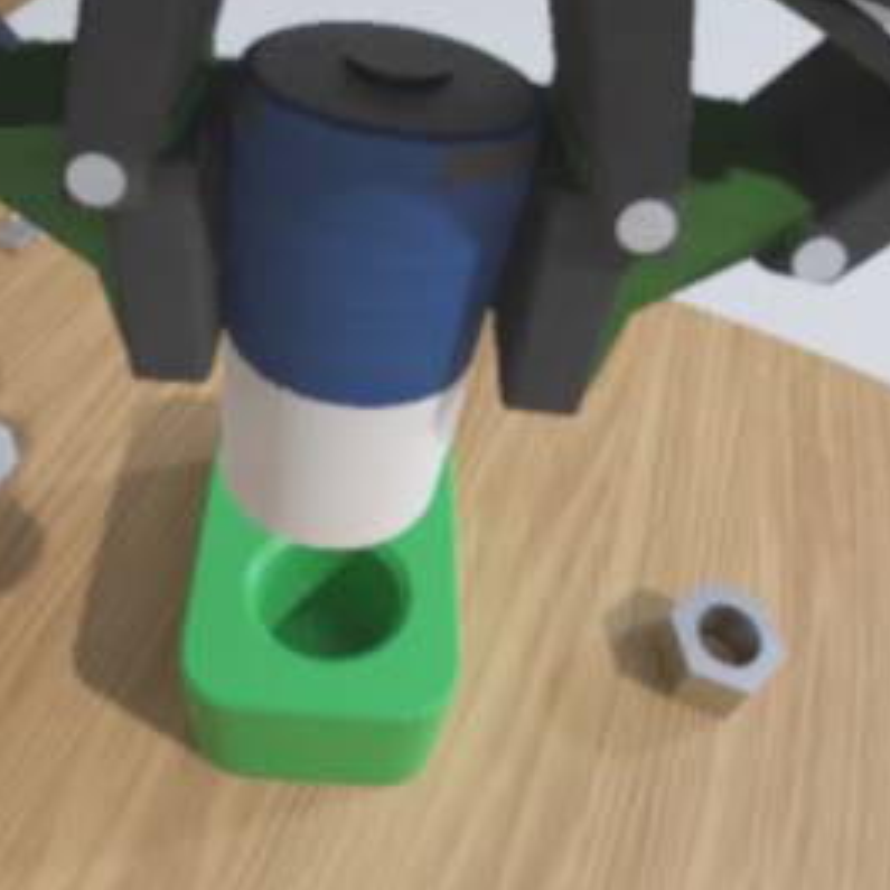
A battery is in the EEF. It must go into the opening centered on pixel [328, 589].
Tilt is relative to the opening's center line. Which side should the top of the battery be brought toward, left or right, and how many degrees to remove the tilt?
Left, 4.1°
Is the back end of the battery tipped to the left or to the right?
right
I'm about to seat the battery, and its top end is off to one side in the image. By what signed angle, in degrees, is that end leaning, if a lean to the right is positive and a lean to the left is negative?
4.1°
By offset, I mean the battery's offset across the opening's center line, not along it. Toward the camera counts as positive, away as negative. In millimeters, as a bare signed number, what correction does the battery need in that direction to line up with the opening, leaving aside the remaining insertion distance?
-16.2
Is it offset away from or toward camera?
Toward
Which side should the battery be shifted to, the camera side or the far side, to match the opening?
The far side, 16.2 mm.
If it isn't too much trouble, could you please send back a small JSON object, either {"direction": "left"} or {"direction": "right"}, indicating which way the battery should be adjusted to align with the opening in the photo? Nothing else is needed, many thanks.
{"direction": "right"}
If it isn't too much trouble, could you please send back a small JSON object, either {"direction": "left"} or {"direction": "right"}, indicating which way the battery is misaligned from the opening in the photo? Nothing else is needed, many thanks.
{"direction": "left"}
